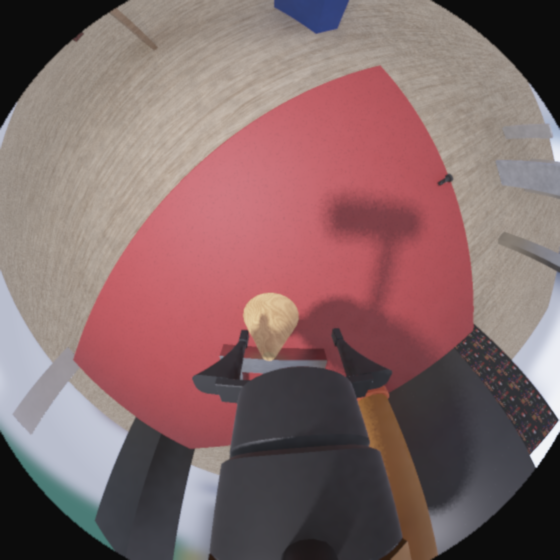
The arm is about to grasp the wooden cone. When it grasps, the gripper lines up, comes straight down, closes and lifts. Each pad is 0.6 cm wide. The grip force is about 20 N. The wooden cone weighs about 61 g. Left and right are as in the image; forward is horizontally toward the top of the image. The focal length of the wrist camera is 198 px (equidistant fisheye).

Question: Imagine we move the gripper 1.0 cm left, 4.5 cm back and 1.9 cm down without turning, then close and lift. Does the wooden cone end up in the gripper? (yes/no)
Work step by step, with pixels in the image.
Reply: Open fingertips: [245, 354] and [312, 354]
Their height above the table: 5.2 cm
Way in: clear.
The fingers overlap it by 0.2 cm from their tips.
They only catch its edge, so the first finger pushes it aside.
Answer: no

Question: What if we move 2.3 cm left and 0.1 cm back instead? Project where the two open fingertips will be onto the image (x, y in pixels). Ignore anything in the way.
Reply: [223, 333] and [305, 334]
